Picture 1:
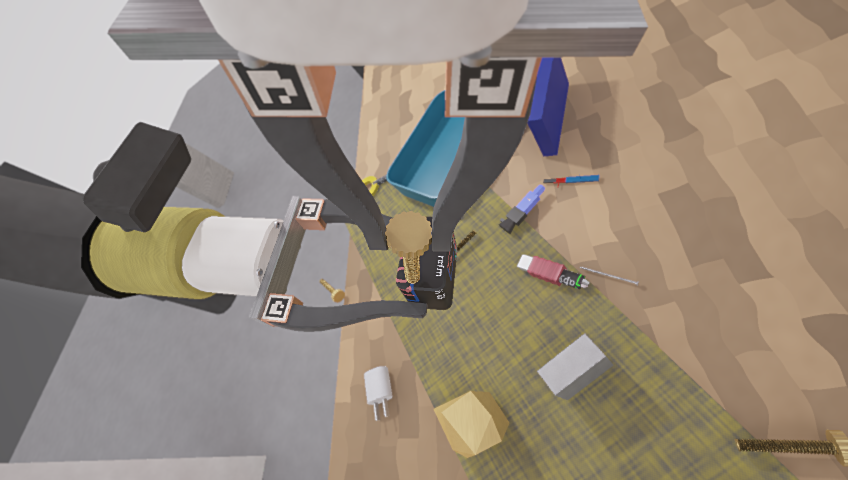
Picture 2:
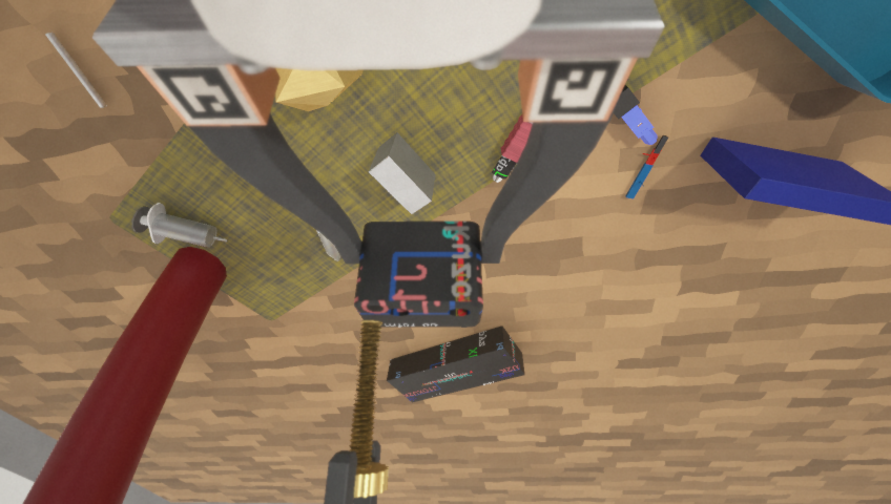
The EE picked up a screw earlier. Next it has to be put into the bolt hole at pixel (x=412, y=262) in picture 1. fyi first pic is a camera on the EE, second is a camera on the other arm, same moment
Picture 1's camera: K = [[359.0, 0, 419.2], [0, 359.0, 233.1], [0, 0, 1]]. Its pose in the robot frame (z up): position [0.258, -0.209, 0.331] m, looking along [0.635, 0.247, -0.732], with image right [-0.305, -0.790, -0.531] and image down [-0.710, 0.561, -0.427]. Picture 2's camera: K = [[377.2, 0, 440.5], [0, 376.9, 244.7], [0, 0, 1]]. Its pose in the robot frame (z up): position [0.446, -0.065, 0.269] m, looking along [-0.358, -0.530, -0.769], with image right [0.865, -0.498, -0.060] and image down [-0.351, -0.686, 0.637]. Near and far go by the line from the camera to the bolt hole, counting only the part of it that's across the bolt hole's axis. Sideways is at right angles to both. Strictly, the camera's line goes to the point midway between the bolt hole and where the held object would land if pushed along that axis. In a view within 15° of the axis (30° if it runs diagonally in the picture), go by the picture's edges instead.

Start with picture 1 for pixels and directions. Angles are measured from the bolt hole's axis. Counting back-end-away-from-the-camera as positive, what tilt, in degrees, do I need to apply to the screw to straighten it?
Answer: 7 degrees
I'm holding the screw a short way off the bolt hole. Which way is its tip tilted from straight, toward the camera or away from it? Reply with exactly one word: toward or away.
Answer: away
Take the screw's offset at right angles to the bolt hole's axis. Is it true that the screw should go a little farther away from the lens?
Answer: Yes
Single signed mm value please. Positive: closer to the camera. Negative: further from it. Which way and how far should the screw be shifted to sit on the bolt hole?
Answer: -9.4
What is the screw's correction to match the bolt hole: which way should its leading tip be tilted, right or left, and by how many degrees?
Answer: Right, 8 degrees
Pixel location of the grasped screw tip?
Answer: [412, 276]
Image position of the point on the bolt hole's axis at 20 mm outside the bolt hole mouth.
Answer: [404, 245]
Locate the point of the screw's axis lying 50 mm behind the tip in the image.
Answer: [409, 234]
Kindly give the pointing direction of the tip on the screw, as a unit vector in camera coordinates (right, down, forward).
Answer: [0.01, 0.45, 0.89]
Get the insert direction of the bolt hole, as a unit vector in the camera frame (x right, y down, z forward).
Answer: [0.19, 0.48, 0.85]
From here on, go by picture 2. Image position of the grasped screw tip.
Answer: [371, 321]
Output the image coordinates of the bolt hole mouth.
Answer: [398, 312]
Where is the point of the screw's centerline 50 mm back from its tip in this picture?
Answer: [358, 477]
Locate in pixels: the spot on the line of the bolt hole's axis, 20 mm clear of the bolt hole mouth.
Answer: [394, 368]
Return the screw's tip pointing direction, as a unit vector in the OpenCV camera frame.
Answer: [0.03, -0.95, 0.32]
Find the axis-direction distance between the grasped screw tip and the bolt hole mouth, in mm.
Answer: 2.9 mm
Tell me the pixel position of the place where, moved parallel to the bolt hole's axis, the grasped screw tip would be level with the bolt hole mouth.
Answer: [372, 314]
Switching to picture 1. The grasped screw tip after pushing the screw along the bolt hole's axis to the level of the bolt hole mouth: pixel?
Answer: [413, 278]
